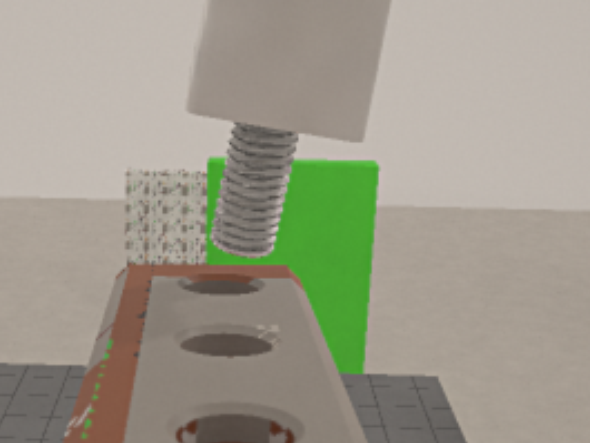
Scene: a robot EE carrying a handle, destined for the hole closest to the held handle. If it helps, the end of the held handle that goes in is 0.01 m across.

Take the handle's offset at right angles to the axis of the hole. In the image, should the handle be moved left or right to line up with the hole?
Left
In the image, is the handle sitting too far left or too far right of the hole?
Right
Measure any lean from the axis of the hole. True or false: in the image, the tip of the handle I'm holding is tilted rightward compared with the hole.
False
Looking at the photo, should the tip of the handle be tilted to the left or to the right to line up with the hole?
To the right.
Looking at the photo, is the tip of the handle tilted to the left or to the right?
To the left.
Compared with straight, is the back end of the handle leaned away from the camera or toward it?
Toward the camera
